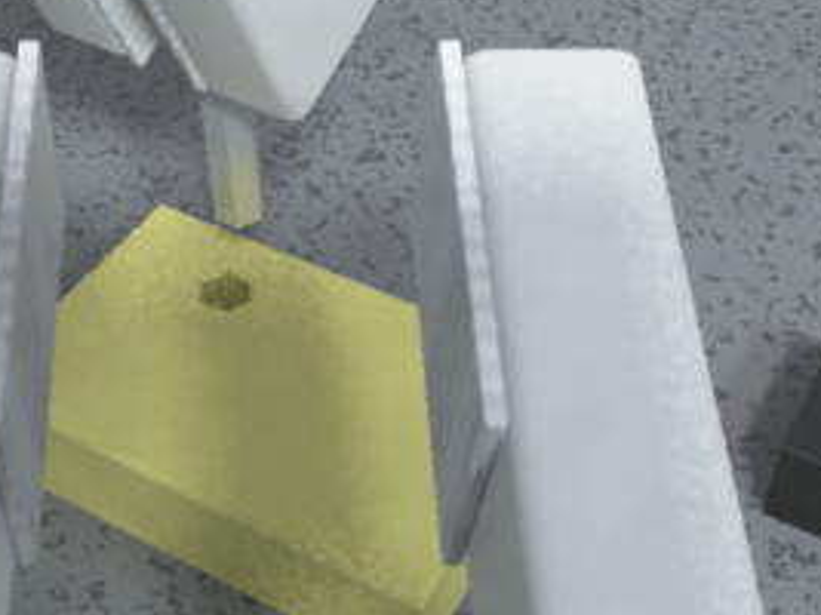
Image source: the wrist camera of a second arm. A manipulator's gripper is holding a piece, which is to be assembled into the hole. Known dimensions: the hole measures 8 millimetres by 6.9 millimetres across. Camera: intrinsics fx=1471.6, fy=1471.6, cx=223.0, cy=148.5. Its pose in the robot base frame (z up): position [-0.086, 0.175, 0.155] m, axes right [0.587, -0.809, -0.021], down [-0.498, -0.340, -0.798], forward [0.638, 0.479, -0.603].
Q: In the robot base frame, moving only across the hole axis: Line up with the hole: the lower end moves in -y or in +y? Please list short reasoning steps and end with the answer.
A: Move right ≈ -2.2 mm, along [0.60, -0.80, 0.00]
Move away from the camera ≈ 0.4 mm, along [0.80, 0.60, 0.00]
y: -2.2 × -0.8 + 0.4 × 0.6 = 2.0 mm
Answer: +y

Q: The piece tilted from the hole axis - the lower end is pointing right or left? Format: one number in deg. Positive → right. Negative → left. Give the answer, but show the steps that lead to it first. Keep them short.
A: Lower end at [240, 214]
10 mm back along its center line: [232, 153]
If it were straight, that would be at [239, 155]
The difference has a component of 6.0 px left
At about 7.65 px/mm, that's 6.0 / 7.65 = 0.8 mm
Its tail end leans asin(0.8 / 10) = 5° that way, so its lower end points right
Answer: 5

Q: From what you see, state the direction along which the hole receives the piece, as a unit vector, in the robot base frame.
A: [0.00, 0.00, -1.00]

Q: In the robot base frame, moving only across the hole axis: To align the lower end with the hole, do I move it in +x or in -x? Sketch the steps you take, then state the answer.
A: Move right ≈ -2.2 mm, along [0.60, -0.80, 0.00]
Move away from the camera ≈ 0.4 mm, along [0.80, 0.60, 0.00]
x: -2.2 × 0.6 + 0.4 × 0.8 = -1.0 mm
Answer: -x

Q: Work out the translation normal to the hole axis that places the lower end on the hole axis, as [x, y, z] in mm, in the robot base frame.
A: [-1.0, 2.0, 0.0]

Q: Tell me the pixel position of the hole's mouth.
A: [225, 289]

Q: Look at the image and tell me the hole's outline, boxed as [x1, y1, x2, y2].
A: [200, 271, 250, 307]

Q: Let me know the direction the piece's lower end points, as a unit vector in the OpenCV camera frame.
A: [0.10, 0.82, 0.56]

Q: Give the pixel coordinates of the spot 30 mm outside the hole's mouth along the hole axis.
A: [220, 115]

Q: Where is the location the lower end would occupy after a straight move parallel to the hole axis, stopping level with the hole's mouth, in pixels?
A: [241, 290]

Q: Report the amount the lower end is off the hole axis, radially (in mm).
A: 2.3 mm
